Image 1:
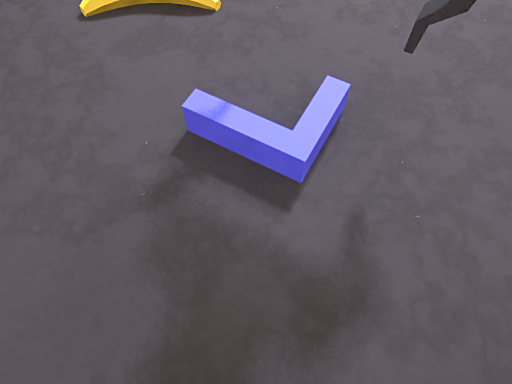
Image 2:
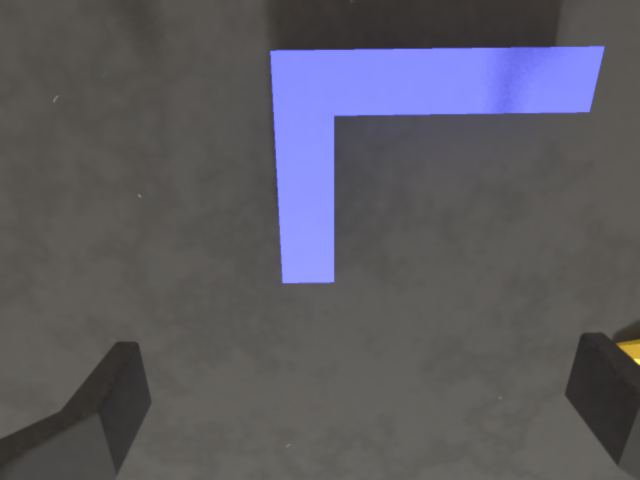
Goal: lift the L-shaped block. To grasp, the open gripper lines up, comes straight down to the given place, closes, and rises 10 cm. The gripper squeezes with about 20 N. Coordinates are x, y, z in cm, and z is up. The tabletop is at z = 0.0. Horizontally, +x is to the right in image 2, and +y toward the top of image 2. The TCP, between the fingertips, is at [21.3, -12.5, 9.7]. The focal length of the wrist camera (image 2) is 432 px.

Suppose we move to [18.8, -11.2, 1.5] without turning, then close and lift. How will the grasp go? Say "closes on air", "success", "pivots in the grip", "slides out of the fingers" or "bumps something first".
success

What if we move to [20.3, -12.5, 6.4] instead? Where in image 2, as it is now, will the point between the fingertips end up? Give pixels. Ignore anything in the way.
[319, 303]

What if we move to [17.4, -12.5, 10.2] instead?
[201, 386]

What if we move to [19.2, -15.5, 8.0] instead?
[283, 409]
